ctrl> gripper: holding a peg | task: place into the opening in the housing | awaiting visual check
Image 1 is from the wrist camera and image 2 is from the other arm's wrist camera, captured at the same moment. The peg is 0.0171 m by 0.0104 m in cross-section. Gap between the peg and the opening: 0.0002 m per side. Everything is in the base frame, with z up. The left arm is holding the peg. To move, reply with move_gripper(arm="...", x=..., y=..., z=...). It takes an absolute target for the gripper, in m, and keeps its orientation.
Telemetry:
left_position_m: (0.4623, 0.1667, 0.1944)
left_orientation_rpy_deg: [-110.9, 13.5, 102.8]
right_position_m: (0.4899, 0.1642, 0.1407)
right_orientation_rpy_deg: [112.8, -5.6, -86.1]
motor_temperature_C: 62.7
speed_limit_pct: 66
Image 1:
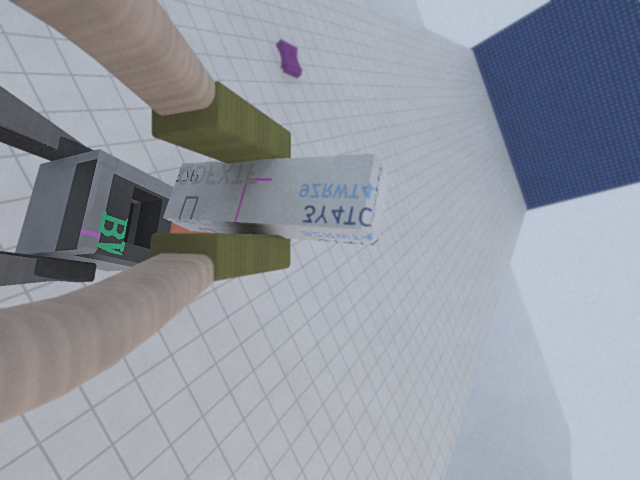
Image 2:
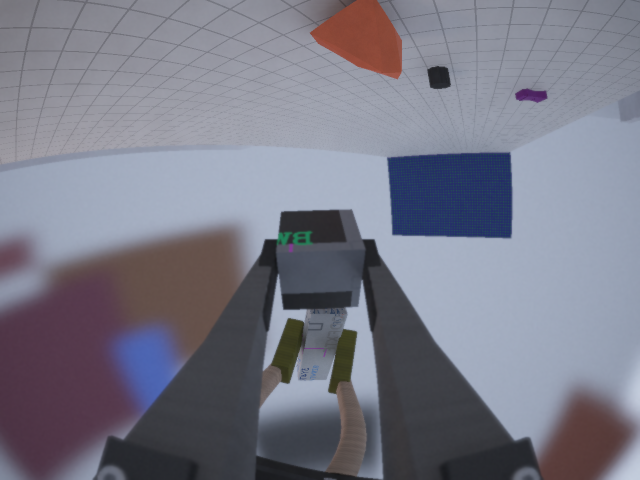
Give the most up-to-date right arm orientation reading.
[112.8, -5.6, -86.1]
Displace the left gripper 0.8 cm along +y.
move_gripper(arm="left", x=0.4623, y=0.1747, z=0.1944)
